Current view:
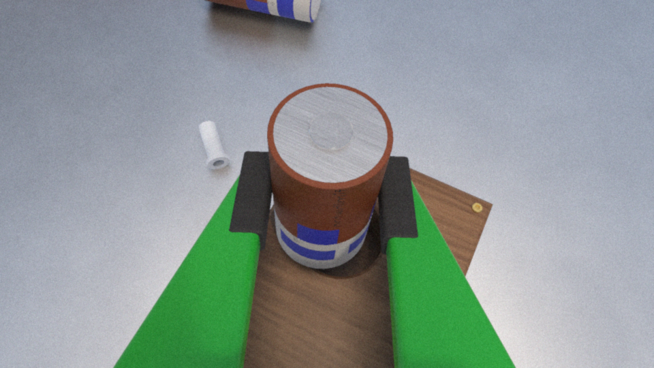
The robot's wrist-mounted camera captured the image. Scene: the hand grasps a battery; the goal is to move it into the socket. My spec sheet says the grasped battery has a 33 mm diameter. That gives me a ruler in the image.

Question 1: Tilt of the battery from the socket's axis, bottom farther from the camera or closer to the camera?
Closer
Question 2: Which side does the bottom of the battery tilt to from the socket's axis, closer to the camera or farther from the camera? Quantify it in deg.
Closer, 4 deg
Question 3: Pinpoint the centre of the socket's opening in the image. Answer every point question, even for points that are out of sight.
(340, 232)
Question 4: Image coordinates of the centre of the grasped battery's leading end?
(321, 225)
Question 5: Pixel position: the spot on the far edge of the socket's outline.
(343, 192)
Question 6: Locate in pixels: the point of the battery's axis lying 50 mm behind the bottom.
(328, 154)
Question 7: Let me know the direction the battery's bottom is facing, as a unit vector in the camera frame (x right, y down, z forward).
[-0.06, 0.47, 0.88]
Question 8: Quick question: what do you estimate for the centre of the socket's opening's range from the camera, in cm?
19.4 cm
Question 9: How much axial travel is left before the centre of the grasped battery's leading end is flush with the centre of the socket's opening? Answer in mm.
7.3 mm
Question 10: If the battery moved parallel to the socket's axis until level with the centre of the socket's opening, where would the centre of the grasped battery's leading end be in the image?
(321, 232)
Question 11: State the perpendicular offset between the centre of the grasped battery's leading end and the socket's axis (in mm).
7.3 mm
